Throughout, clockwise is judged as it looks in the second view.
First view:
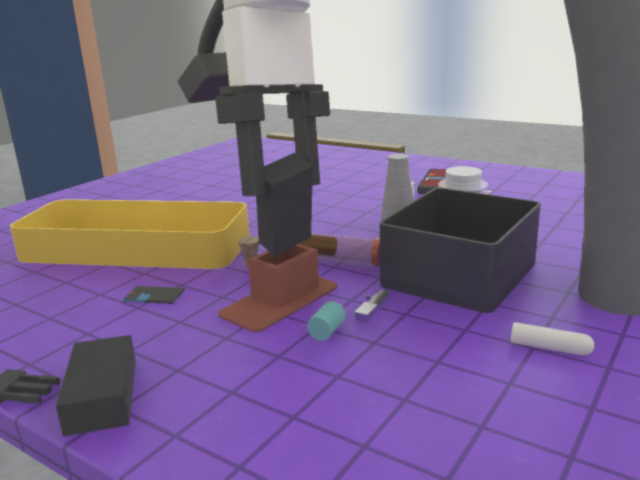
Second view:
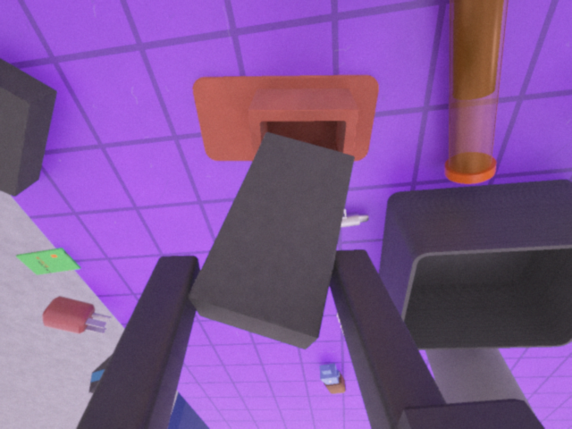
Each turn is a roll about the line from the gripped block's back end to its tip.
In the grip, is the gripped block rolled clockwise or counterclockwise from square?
Clockwise

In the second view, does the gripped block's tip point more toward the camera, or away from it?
Away
